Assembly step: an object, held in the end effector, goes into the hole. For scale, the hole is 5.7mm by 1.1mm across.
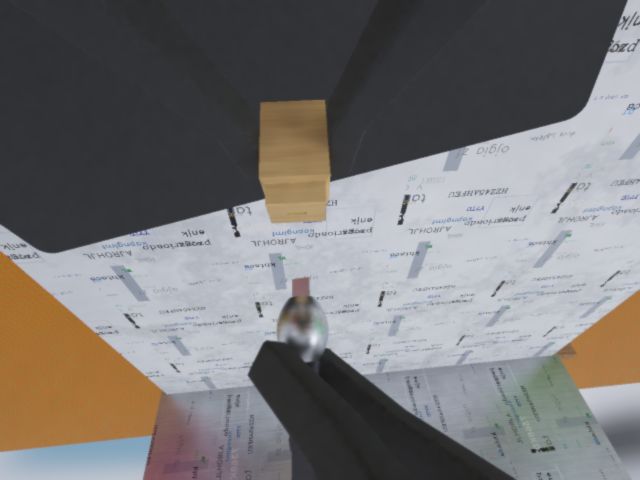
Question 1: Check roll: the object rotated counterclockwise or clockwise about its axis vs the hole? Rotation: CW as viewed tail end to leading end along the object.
counterclockwise
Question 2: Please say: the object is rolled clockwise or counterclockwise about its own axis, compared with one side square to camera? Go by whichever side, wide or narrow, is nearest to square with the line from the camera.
counterclockwise
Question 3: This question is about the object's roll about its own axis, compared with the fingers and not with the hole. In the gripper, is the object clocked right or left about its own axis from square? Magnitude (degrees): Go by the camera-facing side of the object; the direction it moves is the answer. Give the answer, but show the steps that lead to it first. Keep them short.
Across its leading end, its midline runs from x=292, y=279 to x=309, y=277
Square in the fingers, that would run from x=294, y=280 to x=308, y=276
So it's rolled about 20° right
=> 20° right
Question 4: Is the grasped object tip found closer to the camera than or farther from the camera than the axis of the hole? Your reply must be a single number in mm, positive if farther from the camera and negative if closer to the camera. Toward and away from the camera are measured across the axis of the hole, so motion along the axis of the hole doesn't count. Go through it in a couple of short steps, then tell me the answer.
Leading end at x=301, y=278, hole at x=297, y=214
Gap along the axis ≈ 18.2 mm
Pushed straight in, it lands at x=299, y=221
Its miss has a component of 7.8 px farther from the camera
Scale that way ≈ 1.39 px/mm
Offset = 7.8 / 1.39 = 5.6 mm
=> +5.6
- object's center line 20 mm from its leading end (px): x=303, y=349
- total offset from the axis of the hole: 5.7 mm
